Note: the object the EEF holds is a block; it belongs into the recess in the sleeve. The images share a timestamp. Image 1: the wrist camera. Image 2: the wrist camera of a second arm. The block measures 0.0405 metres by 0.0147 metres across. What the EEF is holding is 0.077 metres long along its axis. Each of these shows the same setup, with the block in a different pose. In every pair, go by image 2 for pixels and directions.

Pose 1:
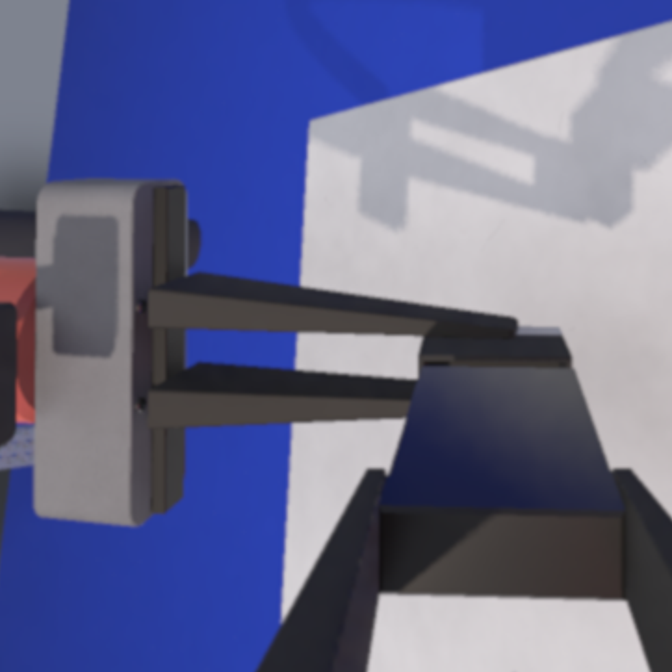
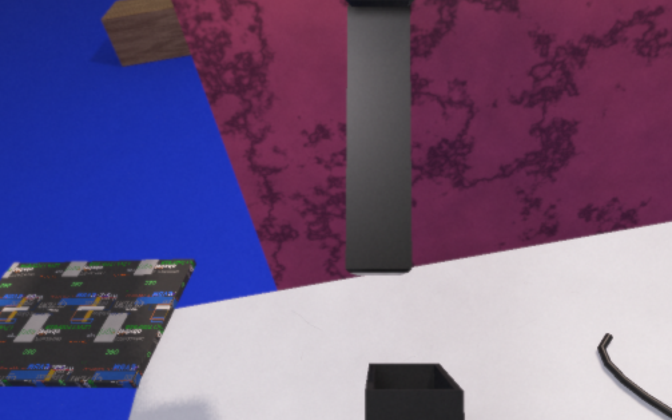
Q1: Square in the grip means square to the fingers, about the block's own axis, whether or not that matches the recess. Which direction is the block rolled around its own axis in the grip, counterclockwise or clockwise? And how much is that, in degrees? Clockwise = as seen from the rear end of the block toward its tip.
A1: 0 degrees
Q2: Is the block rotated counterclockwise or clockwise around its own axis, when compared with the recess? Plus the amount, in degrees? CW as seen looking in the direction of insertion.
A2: 0 degrees
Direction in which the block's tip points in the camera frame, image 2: [0.00, 0.99, -0.13]

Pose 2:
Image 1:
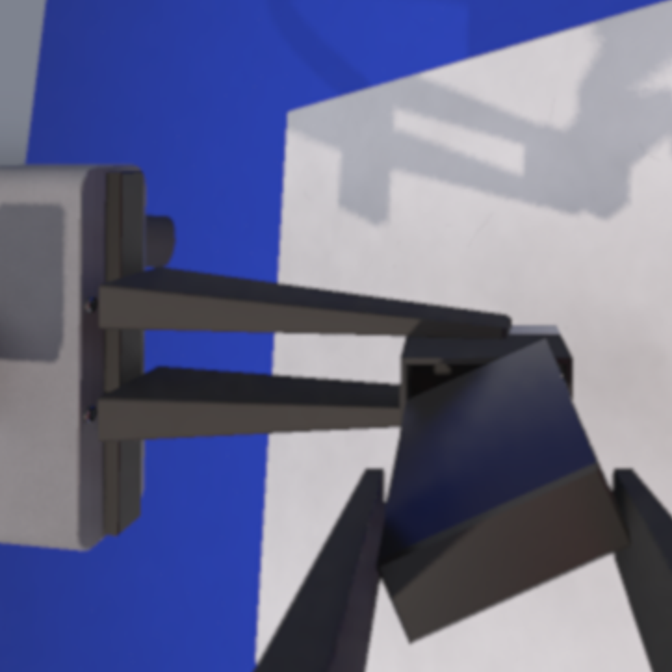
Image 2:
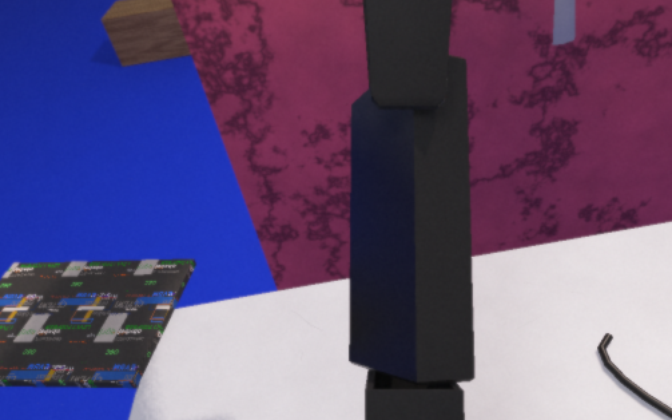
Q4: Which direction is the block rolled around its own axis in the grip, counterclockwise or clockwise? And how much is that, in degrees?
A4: 24 degrees counterclockwise
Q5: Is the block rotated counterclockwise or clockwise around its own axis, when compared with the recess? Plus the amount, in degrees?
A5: 24 degrees counterclockwise
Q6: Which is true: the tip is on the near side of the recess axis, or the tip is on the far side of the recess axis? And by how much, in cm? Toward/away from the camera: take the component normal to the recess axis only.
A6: 0.00 cm
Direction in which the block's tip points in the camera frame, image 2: [0.00, 0.99, -0.16]
